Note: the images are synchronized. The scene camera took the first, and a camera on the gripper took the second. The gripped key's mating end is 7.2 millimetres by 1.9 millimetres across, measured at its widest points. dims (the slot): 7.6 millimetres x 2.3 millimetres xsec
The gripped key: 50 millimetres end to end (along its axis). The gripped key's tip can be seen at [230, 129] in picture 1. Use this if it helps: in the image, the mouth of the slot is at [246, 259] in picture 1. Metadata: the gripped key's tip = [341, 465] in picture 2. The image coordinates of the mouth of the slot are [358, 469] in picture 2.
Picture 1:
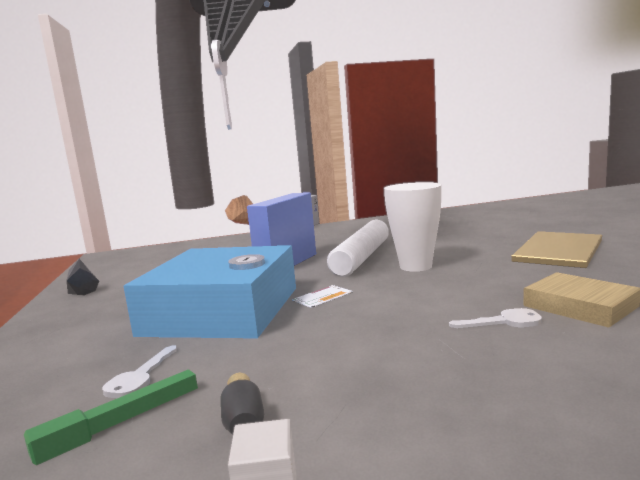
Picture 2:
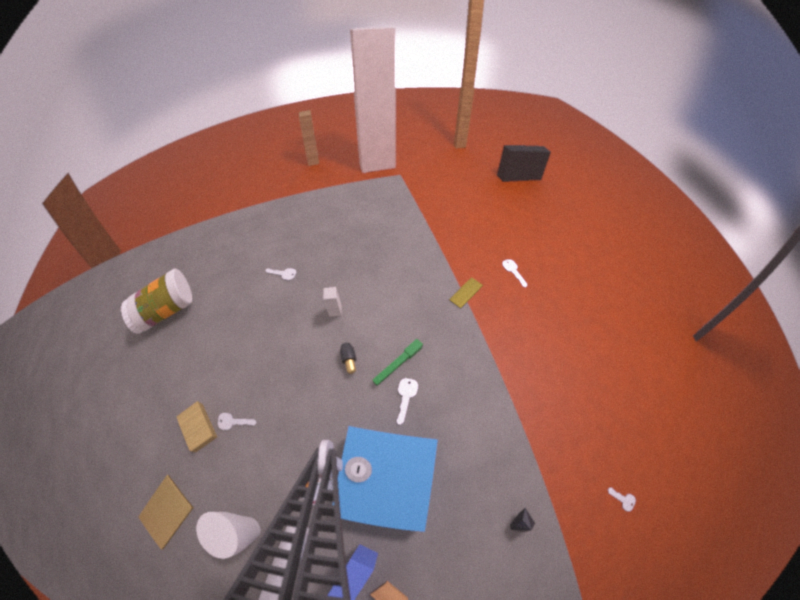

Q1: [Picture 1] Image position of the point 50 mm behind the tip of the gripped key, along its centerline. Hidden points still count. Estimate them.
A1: [217, 41]
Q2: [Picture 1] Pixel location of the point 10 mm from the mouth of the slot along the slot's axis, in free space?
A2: [244, 244]
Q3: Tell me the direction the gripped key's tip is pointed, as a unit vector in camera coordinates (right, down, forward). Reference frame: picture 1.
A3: [0.10, 0.96, 0.25]
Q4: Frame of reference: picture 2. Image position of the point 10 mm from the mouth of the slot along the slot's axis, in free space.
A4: [356, 469]
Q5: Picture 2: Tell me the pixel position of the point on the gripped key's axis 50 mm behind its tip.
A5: [322, 458]
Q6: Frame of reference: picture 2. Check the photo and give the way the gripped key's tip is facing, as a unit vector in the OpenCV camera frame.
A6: [-0.02, 0.59, 0.81]
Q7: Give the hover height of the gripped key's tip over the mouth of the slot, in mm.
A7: 81.7 mm
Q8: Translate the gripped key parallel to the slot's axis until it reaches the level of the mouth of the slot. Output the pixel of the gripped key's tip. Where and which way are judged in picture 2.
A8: [358, 469]
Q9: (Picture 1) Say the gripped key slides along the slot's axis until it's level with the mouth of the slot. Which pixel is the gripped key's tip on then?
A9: [246, 259]
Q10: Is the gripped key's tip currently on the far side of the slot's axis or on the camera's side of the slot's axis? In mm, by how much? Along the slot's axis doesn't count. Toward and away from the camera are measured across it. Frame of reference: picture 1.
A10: Camera's side, 0.1 mm
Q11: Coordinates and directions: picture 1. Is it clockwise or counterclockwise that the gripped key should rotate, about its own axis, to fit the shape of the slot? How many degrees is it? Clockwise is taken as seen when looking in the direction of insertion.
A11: Unclear from this view: somewhere between 29° clockwise and 1° counterclockwise. A closer look or another angle would help.
